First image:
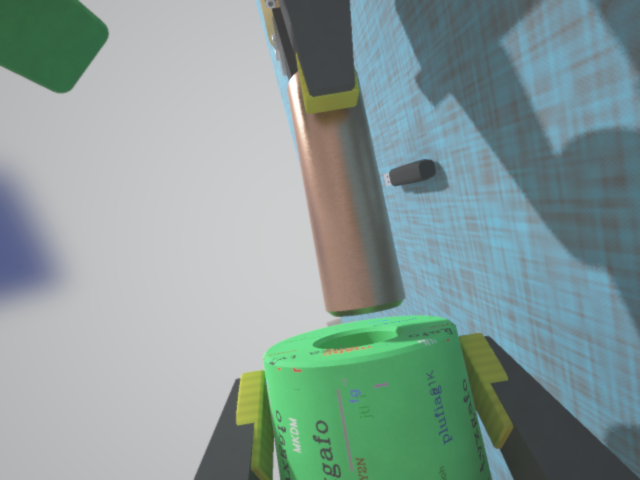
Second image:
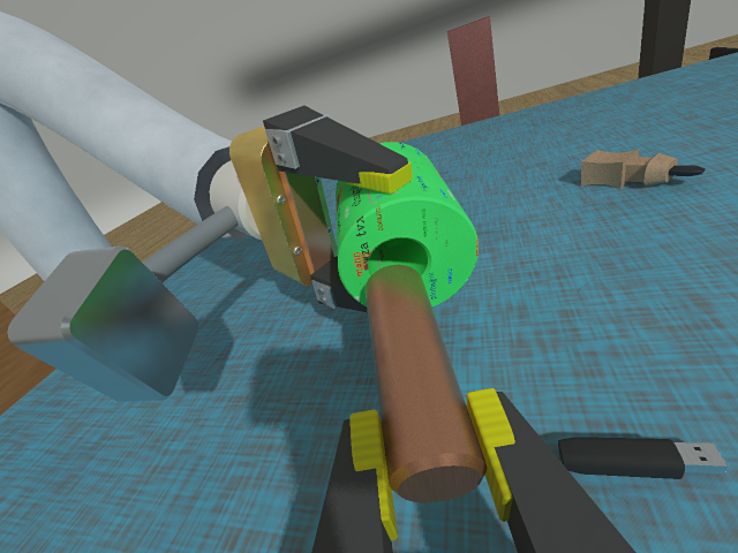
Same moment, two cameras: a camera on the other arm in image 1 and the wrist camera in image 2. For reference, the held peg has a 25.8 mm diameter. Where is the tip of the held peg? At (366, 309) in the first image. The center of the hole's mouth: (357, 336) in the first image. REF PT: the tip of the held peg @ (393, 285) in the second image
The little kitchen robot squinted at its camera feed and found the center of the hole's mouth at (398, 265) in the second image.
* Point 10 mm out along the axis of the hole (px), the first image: (352, 305)
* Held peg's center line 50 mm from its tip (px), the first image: (337, 163)
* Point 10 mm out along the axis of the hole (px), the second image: (402, 279)
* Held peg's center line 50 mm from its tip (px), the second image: (415, 381)
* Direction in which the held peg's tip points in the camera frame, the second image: [-0.09, -0.61, 0.79]
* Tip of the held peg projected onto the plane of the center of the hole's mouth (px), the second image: (391, 274)
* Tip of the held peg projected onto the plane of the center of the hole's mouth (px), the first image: (371, 336)
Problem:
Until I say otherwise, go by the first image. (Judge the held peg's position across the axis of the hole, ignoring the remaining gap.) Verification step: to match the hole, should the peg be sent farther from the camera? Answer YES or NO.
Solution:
YES
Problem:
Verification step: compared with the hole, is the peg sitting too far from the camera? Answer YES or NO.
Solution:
NO
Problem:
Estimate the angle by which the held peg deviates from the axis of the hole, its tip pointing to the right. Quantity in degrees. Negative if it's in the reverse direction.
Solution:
0
